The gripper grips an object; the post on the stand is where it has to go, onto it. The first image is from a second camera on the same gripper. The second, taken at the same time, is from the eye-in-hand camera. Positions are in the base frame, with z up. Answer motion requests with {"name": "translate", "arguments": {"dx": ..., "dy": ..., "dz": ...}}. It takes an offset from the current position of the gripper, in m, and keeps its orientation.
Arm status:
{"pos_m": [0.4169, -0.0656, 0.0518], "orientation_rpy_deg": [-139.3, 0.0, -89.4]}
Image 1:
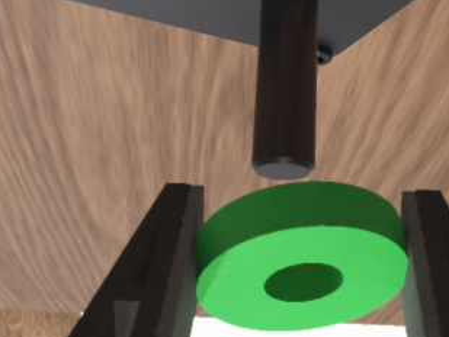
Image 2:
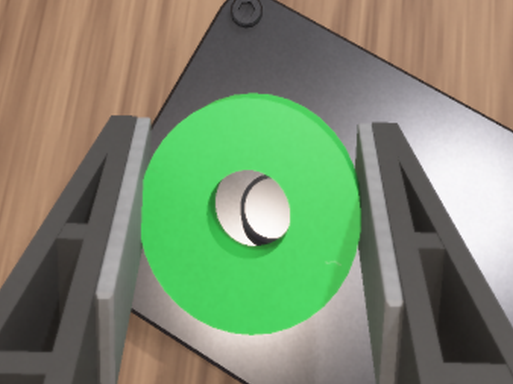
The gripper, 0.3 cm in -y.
{"name": "translate", "arguments": {"dx": 0.0000, "dy": -0.0030, "dz": 0.0000}}
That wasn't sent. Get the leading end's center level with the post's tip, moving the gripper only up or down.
{"name": "translate", "arguments": {"dx": 0.0000, "dy": 0.0000, "dz": -0.0100}}
